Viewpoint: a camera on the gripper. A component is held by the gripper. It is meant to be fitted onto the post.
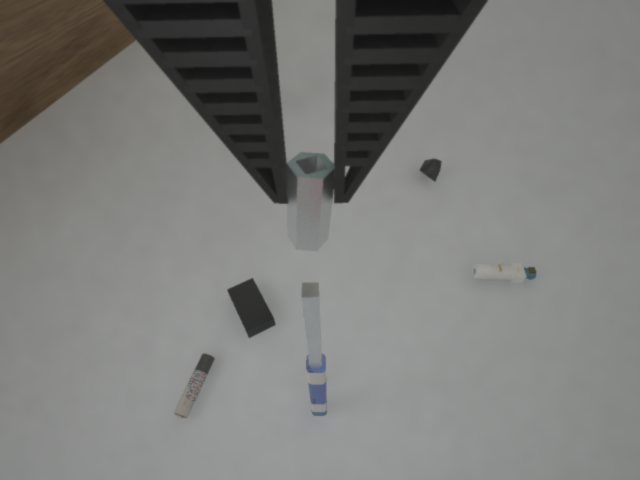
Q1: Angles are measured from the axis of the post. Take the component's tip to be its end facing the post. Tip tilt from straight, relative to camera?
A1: 4° toward the camera.
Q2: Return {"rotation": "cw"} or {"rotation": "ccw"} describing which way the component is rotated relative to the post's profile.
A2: {"rotation": "ccw"}
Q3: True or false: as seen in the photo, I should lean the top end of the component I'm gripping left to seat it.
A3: True
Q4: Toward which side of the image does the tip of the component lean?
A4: Left
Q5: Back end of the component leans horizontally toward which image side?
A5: Right
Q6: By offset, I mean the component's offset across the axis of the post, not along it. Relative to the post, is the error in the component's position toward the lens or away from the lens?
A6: Away from the lens
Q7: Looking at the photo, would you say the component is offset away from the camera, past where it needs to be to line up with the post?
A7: Yes
